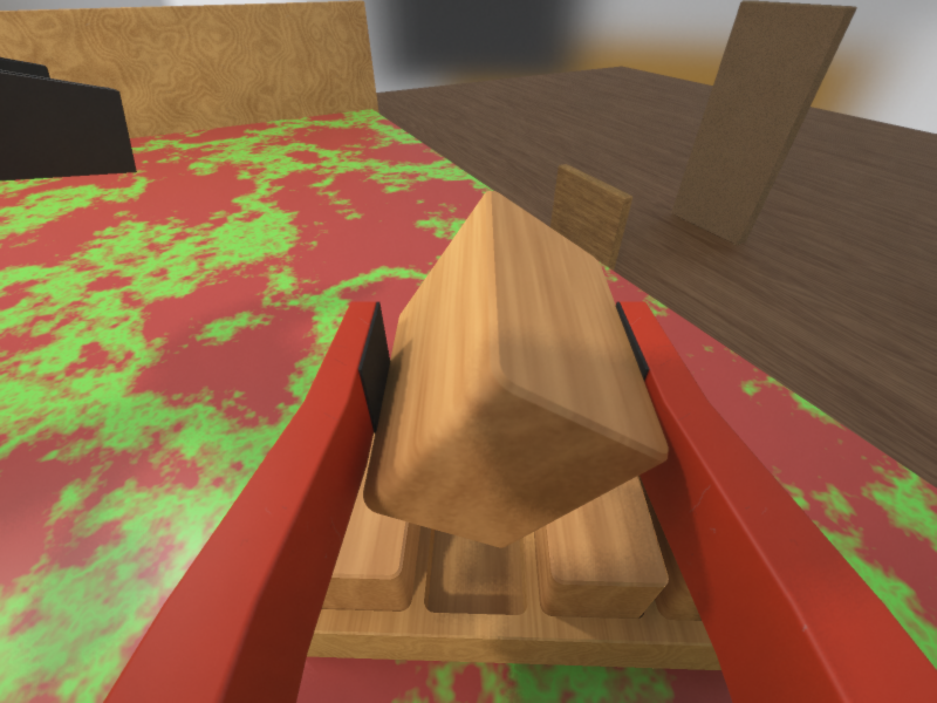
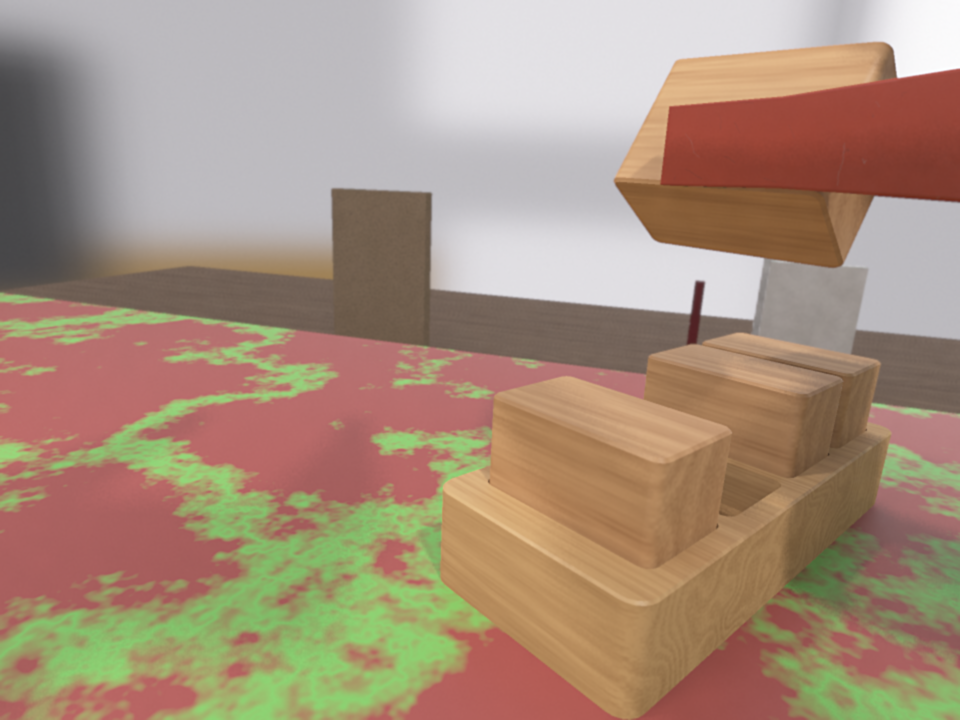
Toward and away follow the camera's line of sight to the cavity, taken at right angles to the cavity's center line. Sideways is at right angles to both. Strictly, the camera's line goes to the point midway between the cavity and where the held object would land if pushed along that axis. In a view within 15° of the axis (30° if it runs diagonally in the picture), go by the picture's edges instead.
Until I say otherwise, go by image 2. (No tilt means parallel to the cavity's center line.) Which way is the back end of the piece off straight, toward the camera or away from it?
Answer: Away from the camera, by 30°.

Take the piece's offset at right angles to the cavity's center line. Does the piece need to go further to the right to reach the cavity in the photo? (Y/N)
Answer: N

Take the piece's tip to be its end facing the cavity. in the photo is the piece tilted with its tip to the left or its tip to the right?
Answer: left

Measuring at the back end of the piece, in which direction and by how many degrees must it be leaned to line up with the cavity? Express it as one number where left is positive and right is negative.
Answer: +16°

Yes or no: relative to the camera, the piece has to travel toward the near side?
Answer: No
